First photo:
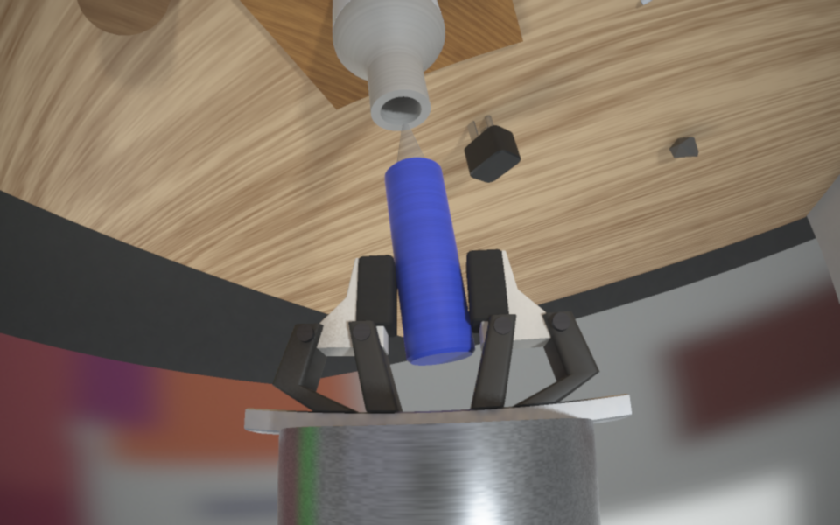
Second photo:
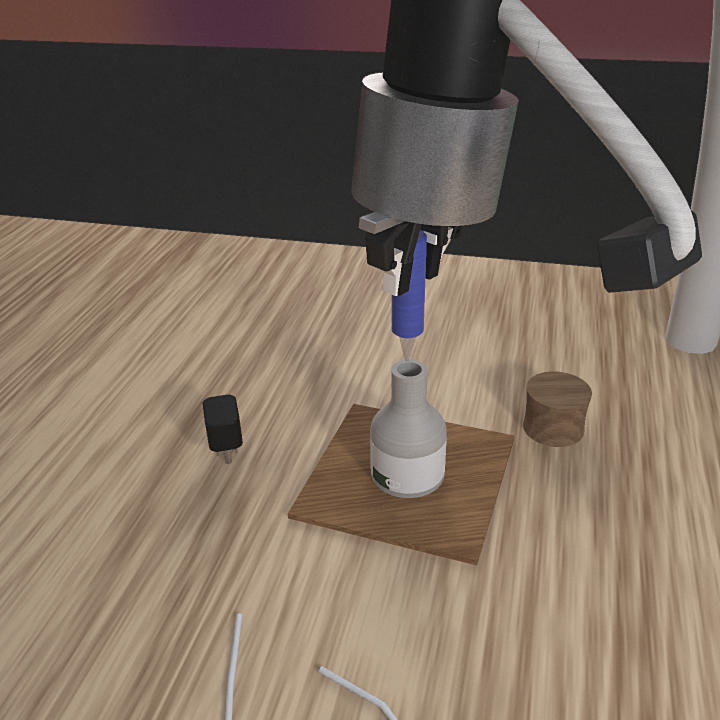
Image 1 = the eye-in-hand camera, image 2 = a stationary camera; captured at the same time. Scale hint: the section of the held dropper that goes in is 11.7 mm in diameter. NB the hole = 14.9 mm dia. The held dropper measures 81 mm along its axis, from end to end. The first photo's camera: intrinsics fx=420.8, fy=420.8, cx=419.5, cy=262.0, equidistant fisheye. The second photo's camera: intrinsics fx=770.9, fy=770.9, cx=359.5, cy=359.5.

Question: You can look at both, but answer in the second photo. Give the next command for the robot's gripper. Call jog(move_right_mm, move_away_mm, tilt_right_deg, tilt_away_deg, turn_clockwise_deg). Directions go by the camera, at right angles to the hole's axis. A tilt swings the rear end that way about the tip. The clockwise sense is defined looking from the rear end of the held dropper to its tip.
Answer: jog(1.5, -0.1, 0, 0, 0)
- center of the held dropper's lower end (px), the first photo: [405, 125]
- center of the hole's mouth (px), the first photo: [400, 111]
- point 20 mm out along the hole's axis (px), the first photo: [407, 154]
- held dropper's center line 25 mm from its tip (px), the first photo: [414, 183]
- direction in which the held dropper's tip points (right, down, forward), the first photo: [-0.14, -0.91, 0.39]
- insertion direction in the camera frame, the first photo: [-0.14, -0.91, 0.39]
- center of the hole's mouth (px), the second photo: [409, 369]
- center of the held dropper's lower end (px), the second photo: [407, 360]
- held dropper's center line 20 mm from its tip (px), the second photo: [407, 331]
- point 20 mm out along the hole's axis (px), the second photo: [409, 341]
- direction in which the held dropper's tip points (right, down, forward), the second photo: [0.02, 0.83, 0.55]
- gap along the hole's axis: 6.2 mm
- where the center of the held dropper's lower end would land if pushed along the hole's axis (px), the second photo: [406, 369]
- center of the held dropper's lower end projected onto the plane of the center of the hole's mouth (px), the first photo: [403, 113]

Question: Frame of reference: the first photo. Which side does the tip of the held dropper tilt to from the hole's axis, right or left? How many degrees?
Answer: 0.0 degrees

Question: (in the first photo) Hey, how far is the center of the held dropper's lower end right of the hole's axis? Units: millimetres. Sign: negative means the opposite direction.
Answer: 0.7
